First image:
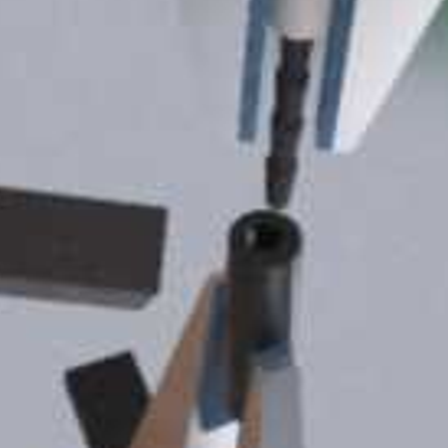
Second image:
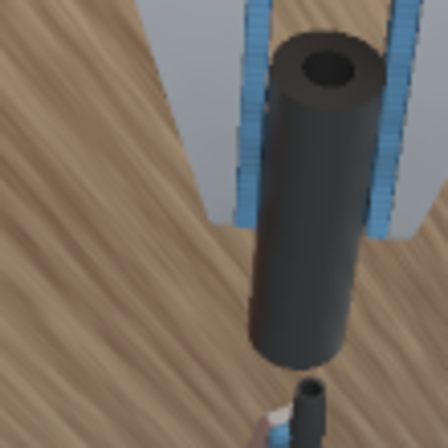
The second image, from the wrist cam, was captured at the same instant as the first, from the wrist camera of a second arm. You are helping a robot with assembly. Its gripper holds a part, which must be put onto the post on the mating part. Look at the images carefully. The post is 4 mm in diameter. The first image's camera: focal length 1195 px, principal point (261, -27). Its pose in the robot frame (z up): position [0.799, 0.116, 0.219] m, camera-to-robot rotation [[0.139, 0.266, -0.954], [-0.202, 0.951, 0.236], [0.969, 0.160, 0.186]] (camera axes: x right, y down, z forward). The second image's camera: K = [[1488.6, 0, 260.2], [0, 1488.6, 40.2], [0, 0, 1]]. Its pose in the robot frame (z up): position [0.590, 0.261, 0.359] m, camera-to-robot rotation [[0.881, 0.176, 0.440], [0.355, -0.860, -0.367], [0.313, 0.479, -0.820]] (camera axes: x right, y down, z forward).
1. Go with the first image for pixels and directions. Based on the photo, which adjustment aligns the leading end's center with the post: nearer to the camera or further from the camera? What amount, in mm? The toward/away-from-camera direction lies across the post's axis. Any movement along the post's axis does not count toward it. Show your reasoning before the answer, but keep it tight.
The first image: leading end at (265, 236), post at (277, 199)
The second image: leading end at (296, 330), post at (311, 389)
Let g be the gap along the axis, d the offset away from the first image's camera, and s the offset to the right in the first image
s ≈ -1.0 mm
In the first image it looks 4.8 mm out along the axis: 0.67 g - 0.74 d = 4.8
In the second image it looks -2.1 mm across the axis (right is positive): -0.84 d + 0.55 s = -2.1
Solving: g = 9.2 mm, d = 1.8 mm
So: 1.8 mm nearer
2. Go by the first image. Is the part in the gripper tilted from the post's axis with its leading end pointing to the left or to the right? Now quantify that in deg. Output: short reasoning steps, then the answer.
Leading end at (265, 236)
20 mm back along its center line: (259, 332)
If it were straight, that would be at (254, 332)
The difference has a component of 5.7 px to the right
At about 7.26 px/mm, that's 5.7 / 7.26 = 0.8 mm
Its tail end leans asin(0.8 / 20) = 2° that way, so its leading end points to the left
So: 2 degrees left
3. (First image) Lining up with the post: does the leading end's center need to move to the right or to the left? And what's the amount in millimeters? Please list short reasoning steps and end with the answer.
Leading end at (265, 236), post at (277, 199)
Gap along the axis ≈ 9.2 mm
Pushed straight on, it lands at (270, 187)
Its miss has a component of 7.8 px to the left
Scale that way ≈ 8.18 px/mm
Offset = 7.8 / 8.18 = 1.0 mm
So: 1.0 mm right
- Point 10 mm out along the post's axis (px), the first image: (270, 253)
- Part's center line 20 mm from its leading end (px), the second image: (313, 193)
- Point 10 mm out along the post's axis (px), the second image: (318, 326)
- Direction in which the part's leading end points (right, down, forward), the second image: [-0.06, 0.74, 0.66]
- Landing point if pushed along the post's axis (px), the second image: (290, 388)
